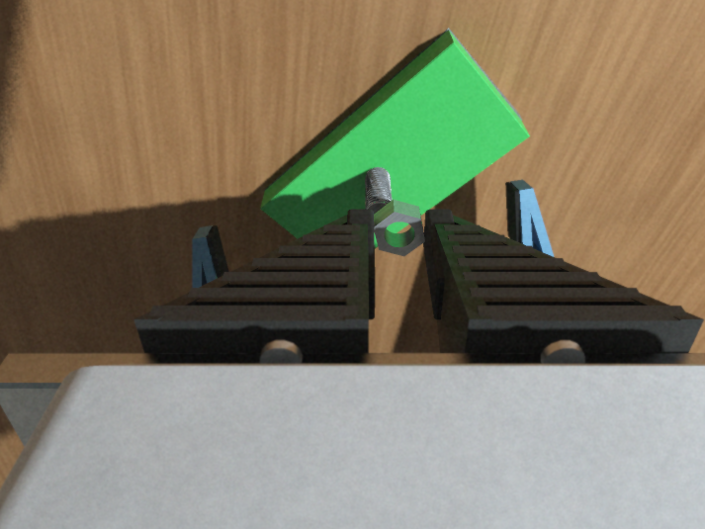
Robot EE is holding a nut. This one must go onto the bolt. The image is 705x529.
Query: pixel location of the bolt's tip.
(379, 213)
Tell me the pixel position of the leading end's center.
(398, 221)
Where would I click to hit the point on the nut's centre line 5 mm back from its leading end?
(399, 234)
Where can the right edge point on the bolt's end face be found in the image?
(392, 212)
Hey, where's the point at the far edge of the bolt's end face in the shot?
(380, 224)
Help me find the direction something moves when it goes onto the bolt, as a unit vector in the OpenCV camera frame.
[-0.01, -0.60, 0.80]
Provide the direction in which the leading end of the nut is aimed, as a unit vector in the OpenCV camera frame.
[0.00, -0.57, 0.82]
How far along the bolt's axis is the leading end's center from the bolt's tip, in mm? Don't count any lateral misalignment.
3 mm
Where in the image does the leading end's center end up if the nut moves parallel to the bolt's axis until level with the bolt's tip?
(397, 212)
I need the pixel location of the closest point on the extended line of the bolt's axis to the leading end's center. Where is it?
(379, 222)
